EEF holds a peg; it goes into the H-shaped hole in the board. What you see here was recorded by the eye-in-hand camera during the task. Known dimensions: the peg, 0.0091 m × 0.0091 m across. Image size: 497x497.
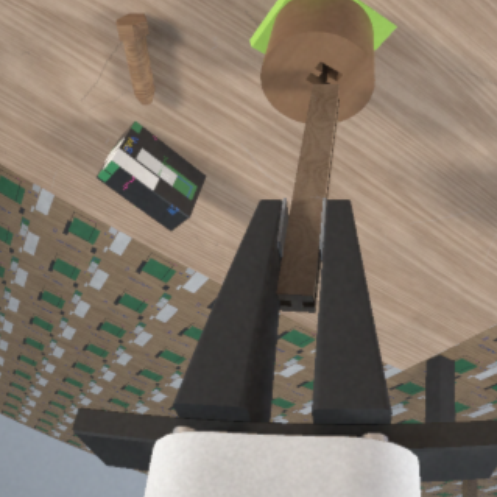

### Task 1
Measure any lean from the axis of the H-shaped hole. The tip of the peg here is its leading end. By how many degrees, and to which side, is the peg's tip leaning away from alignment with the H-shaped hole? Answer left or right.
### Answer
2 degrees, right

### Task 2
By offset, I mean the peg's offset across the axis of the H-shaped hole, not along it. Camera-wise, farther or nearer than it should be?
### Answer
Farther

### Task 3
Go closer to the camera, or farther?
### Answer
Closer.

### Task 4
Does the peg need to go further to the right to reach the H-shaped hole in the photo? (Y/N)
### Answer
N

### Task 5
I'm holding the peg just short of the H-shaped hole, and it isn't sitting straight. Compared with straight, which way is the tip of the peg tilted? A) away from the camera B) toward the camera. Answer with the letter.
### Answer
B

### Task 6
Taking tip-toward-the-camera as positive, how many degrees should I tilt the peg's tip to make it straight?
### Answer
-3 degrees

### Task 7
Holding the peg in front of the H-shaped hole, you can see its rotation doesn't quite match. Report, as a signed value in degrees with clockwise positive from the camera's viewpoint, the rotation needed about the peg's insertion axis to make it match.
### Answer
+36 degrees

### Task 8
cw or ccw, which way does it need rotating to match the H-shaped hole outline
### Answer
cw
